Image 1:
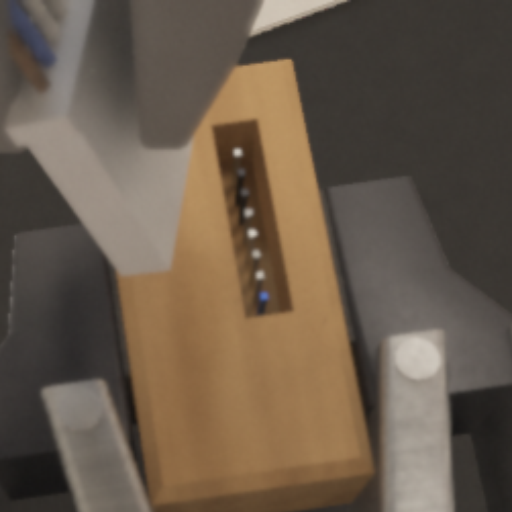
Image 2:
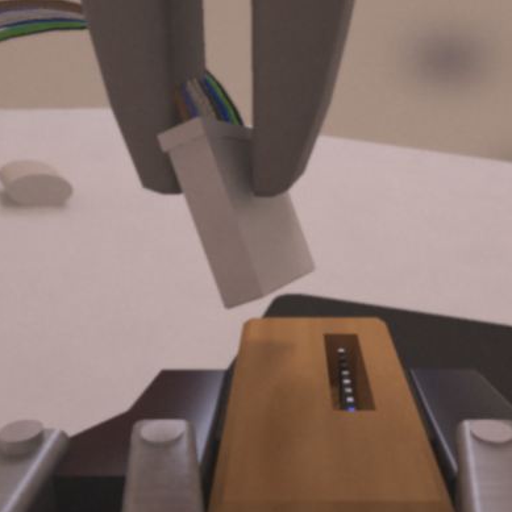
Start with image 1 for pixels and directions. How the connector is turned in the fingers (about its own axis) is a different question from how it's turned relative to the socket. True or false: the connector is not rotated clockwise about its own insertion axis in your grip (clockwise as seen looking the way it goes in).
False
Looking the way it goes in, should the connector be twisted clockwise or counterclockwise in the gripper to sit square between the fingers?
It should be twisted counterclockwise in the gripper.
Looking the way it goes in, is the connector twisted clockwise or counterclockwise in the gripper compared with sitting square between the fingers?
It's twisted clockwise in the gripper.
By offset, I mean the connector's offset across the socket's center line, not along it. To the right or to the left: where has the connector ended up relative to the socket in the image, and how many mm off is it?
To the left, 9.1 mm
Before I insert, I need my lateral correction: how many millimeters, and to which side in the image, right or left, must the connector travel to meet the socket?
9.1 mm, right
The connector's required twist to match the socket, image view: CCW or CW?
CCW
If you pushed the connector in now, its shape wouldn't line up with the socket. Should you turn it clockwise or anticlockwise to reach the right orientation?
Turn it anticlockwise.
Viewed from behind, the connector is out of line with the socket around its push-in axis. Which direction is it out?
Clockwise
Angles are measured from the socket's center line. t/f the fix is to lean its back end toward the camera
true
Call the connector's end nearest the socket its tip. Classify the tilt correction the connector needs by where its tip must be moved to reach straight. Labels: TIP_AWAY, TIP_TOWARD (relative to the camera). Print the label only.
TIP_AWAY
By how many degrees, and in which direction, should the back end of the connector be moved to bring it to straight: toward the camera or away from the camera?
11°, toward the camera
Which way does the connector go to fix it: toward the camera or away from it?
Away from the camera, 2.4 mm.
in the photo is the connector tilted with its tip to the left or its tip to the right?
right
